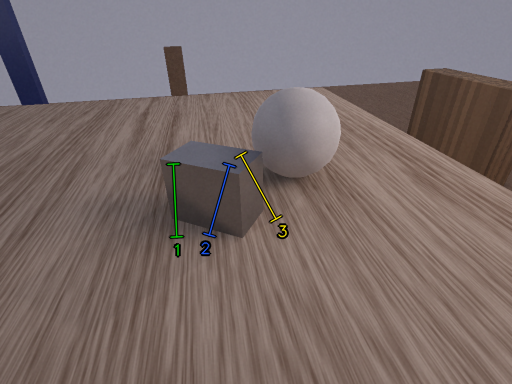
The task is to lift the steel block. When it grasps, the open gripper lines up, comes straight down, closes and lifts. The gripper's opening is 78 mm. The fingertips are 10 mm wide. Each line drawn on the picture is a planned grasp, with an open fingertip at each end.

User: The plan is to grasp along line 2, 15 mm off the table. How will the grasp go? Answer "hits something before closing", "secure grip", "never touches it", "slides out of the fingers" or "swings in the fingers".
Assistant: secure grip

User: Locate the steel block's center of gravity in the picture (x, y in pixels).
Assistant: [215, 186]
